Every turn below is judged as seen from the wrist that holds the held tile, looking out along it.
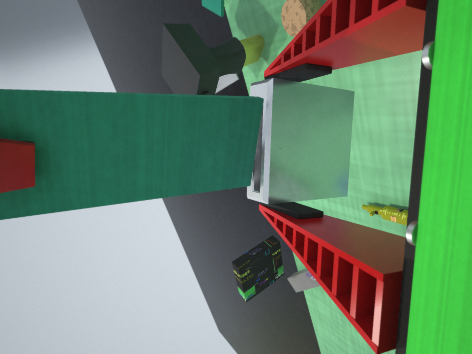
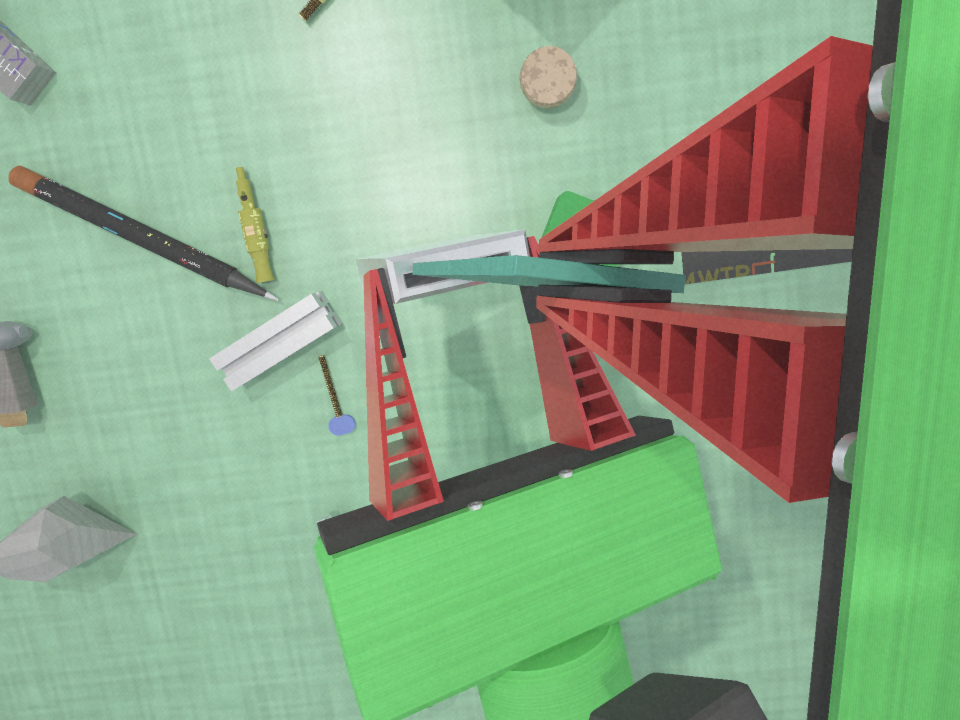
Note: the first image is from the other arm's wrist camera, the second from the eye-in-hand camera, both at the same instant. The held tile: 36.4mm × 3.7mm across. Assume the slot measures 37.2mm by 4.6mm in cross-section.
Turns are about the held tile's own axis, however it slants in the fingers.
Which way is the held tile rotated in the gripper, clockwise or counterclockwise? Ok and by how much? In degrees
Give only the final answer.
4.4° clockwise
